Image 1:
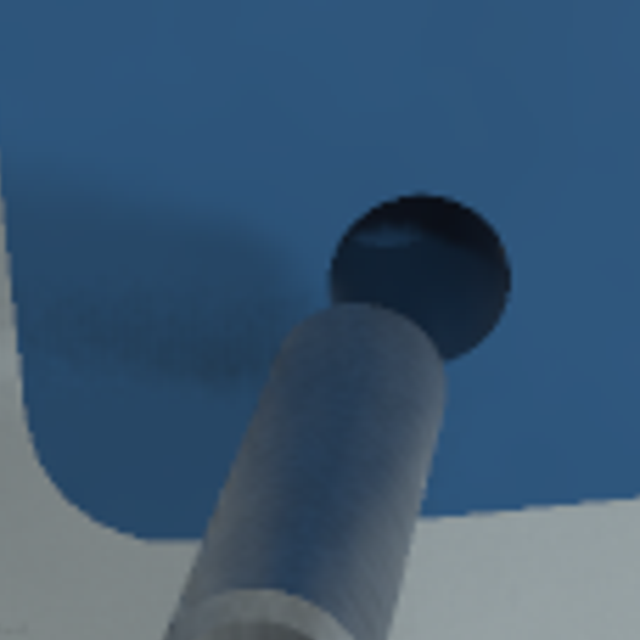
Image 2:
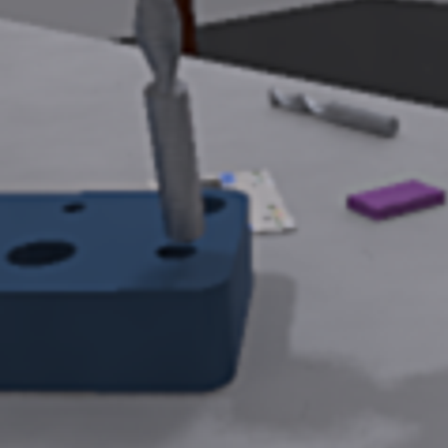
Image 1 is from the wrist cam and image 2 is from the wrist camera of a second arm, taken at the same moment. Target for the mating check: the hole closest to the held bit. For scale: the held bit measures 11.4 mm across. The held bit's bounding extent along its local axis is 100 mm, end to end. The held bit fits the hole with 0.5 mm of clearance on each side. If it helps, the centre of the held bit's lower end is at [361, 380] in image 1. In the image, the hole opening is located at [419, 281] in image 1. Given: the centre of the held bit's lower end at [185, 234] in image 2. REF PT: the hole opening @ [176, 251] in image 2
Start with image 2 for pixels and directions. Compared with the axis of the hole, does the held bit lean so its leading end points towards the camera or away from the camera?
Away
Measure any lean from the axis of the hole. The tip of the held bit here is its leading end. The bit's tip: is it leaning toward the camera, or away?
away
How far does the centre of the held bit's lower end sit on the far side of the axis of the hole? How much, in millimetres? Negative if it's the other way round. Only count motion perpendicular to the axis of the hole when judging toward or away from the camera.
-5.3
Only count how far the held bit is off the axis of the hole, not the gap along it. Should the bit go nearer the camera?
No
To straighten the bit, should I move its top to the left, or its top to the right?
Top to the right
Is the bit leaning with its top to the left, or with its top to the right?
Top to the left
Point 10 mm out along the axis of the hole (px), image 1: [433, 335]
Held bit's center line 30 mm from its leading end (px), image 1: [298, 576]
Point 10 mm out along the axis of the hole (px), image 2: [173, 218]
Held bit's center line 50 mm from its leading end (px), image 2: [162, 65]
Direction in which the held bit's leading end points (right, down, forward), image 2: [0.10, 0.81, 0.58]
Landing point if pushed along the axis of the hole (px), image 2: [187, 257]
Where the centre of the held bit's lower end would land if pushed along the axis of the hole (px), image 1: [353, 341]
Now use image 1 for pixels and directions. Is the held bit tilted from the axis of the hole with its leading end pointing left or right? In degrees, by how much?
Right, 11 degrees
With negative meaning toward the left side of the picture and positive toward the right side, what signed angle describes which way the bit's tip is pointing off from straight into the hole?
+11°
